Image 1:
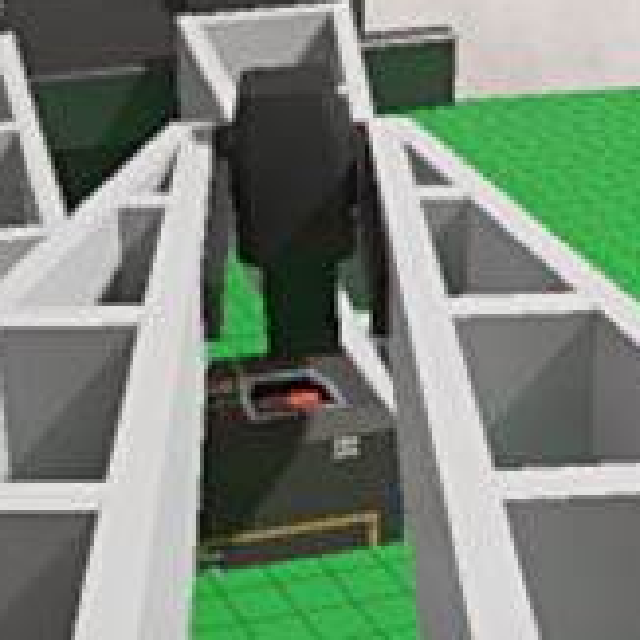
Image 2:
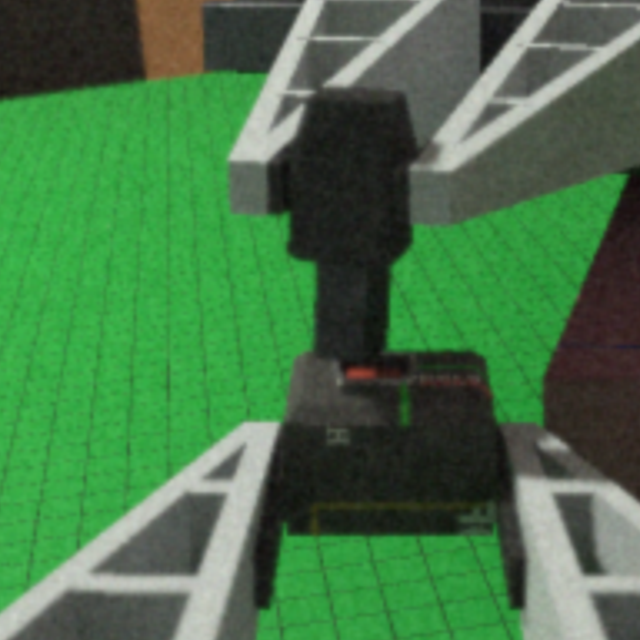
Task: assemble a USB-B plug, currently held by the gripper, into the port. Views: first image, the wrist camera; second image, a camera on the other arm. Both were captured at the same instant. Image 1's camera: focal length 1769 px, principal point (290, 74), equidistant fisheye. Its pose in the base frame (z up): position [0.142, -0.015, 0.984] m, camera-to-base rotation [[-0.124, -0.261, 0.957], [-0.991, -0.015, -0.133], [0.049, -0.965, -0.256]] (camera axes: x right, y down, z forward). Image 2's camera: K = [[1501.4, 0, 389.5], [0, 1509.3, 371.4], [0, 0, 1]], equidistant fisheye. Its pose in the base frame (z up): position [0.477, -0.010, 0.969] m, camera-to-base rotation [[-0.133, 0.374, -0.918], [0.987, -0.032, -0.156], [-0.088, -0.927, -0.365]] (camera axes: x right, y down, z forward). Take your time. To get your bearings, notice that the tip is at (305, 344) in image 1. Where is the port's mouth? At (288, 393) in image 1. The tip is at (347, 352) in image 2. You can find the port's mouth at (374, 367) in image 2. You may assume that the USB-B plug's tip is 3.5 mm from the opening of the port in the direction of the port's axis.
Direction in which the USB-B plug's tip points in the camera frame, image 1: [0.07, 0.95, 0.31]
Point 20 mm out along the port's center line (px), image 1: (281, 218)
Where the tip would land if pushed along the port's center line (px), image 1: (306, 374)
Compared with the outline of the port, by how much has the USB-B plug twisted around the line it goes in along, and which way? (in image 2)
Clockwise, 14°.
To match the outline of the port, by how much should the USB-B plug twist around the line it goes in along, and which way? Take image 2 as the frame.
Anticlockwise, 14°.
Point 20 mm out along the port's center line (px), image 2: (373, 205)
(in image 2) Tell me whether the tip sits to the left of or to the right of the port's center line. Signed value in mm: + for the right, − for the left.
-3.2
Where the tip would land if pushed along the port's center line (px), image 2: (347, 380)
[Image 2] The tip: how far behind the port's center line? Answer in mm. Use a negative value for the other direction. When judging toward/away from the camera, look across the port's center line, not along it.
-4.0
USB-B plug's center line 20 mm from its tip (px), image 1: (292, 172)
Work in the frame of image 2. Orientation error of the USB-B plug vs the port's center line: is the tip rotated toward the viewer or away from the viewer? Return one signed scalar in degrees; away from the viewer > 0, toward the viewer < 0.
-2
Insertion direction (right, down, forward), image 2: [0.00, 0.93, 0.37]
